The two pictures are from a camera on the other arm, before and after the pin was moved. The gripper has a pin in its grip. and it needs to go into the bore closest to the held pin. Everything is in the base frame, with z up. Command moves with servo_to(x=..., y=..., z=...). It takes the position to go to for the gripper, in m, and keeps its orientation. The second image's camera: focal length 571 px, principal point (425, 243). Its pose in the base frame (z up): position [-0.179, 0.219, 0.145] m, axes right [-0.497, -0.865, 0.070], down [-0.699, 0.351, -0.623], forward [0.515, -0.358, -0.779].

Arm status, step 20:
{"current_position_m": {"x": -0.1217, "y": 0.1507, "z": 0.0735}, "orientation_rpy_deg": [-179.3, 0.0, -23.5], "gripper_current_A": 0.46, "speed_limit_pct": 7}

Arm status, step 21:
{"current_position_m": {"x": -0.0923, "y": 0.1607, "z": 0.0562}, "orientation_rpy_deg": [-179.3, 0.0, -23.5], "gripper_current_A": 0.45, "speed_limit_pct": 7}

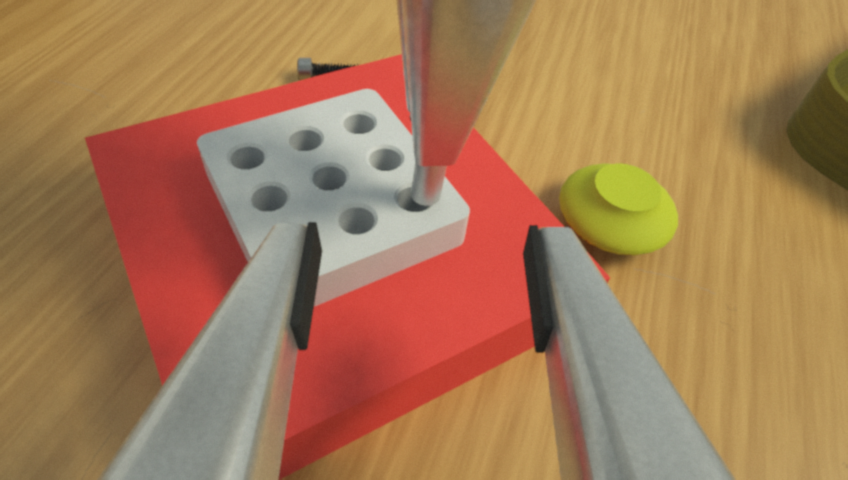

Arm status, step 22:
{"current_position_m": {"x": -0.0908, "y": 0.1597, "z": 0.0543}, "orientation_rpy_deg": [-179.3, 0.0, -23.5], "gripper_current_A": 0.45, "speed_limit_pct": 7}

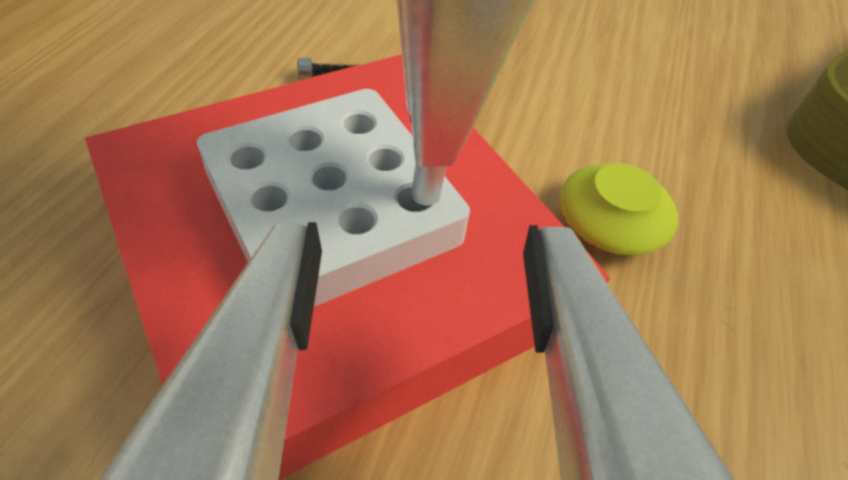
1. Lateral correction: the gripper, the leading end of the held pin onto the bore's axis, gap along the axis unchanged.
servo_to(x=-0.0896, y=0.1624, z=0.0543)
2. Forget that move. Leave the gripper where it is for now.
servo_to(x=-0.0908, y=0.1597, z=0.0543)
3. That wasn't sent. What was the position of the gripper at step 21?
{"x": -0.0923, "y": 0.1607, "z": 0.0562}
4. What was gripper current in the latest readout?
0.45 A
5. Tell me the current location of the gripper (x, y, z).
{"x": -0.0908, "y": 0.1597, "z": 0.0543}
